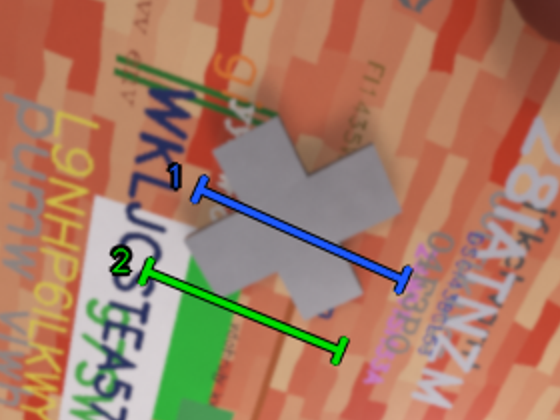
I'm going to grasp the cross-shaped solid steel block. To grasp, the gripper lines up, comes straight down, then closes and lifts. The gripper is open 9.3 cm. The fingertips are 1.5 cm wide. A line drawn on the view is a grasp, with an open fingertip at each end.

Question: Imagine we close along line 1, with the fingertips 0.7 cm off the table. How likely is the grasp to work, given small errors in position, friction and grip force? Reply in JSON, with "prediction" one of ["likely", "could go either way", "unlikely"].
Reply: {"prediction": "likely"}
